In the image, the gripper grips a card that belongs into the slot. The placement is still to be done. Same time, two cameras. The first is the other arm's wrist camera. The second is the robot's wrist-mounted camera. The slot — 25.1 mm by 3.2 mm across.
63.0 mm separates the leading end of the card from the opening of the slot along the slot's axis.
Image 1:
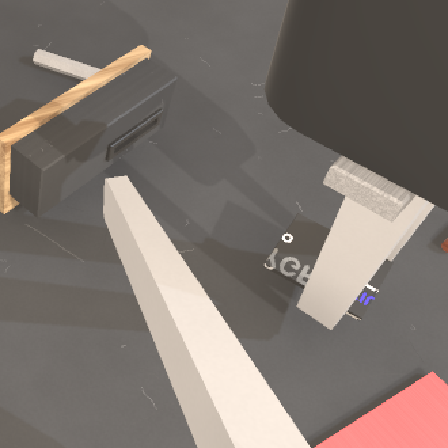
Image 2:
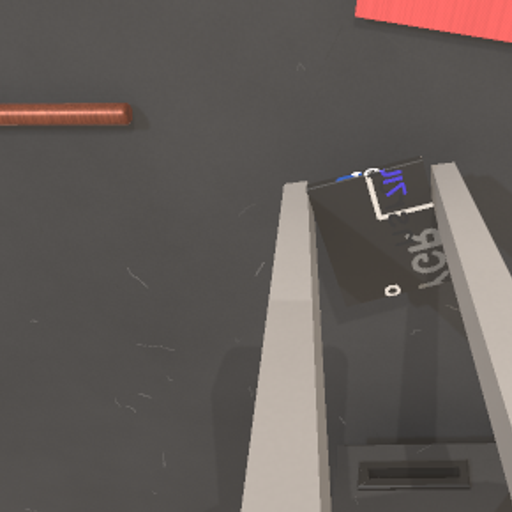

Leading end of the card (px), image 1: (280, 239)
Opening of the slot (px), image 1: (136, 135)
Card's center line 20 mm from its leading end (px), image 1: (339, 271)
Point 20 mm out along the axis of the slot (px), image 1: (178, 164)
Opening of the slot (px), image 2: (413, 473)
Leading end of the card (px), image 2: (398, 291)
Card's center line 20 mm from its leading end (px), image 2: (377, 220)
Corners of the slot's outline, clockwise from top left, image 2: (367, 468), (459, 467), (460, 477), (366, 478)
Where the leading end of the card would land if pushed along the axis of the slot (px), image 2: (412, 465)
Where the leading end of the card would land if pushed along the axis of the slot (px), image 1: (135, 139)

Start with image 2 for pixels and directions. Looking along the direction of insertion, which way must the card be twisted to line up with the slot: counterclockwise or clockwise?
clockwise

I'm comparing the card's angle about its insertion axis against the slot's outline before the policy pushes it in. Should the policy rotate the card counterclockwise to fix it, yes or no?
No.

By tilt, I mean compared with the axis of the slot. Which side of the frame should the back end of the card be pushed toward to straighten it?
Right

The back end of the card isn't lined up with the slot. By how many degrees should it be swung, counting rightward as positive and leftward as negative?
+8.7°

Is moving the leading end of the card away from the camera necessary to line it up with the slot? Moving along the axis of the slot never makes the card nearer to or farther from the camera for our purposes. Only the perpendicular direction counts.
No

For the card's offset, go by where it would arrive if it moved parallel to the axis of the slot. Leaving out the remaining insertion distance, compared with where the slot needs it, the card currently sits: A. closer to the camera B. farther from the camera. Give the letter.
B

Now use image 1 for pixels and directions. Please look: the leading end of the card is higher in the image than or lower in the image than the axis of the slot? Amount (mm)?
1.3 mm lower

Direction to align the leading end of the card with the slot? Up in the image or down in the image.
Up
